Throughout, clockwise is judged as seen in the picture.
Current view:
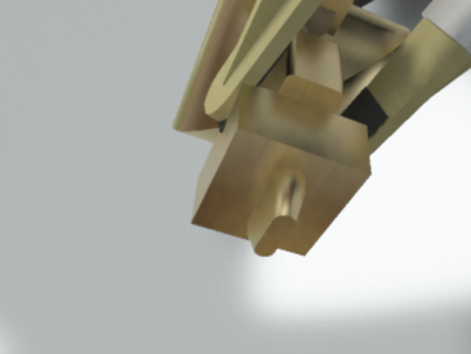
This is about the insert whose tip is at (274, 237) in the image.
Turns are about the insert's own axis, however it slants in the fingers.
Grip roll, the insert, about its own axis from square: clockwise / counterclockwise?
counterclockwise
